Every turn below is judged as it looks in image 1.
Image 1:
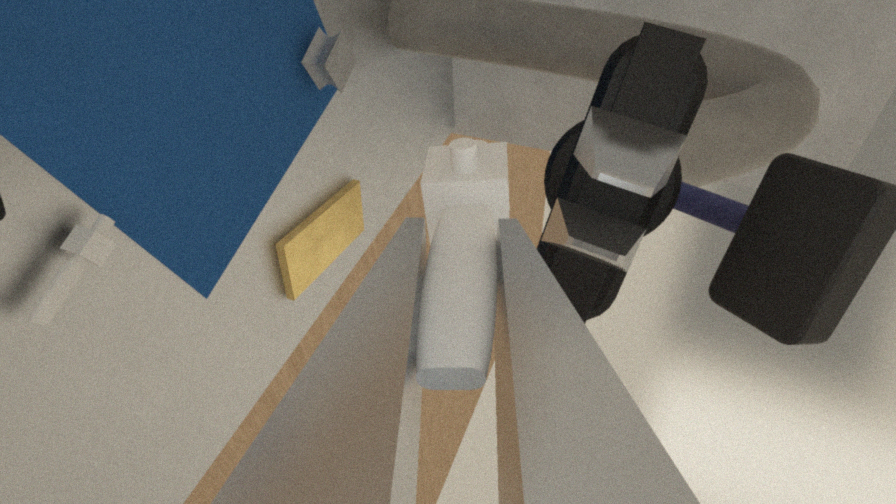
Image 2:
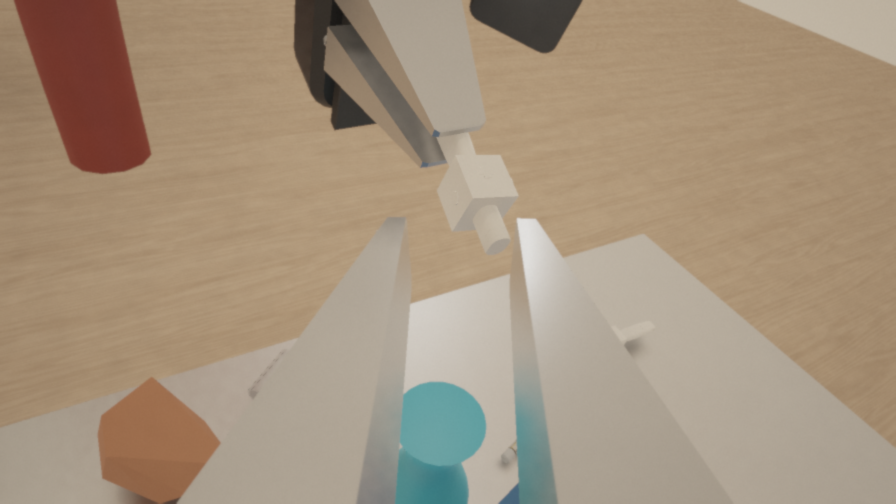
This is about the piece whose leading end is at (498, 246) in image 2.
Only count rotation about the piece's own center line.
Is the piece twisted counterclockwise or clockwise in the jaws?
Counterclockwise
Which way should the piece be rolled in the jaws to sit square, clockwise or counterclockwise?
Clockwise
